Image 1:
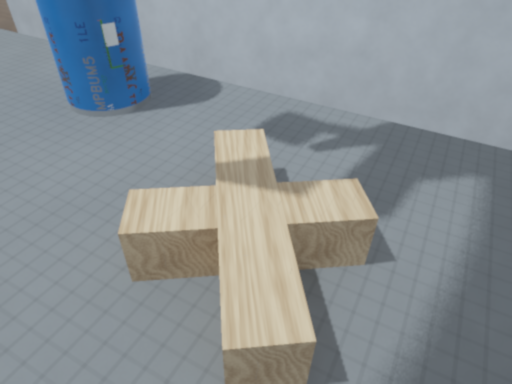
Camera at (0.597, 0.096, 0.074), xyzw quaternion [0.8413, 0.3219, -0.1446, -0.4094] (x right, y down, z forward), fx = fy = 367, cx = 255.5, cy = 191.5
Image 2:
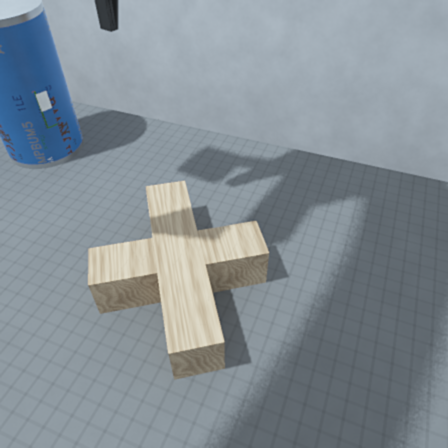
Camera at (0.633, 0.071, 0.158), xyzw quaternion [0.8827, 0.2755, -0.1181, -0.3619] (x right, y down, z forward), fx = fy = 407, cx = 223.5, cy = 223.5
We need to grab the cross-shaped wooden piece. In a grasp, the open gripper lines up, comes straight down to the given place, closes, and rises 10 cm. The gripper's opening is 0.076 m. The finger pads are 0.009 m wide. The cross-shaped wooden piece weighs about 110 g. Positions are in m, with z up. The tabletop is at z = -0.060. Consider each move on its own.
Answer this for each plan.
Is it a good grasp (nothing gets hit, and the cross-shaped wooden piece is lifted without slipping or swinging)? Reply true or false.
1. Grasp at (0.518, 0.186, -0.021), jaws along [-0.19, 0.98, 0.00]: false
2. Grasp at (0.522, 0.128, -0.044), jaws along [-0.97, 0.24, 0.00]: false
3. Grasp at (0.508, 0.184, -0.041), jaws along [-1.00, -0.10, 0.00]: true
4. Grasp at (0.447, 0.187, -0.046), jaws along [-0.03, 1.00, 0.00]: false
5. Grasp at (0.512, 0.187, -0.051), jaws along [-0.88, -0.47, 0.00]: false
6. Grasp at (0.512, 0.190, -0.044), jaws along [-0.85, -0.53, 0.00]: false
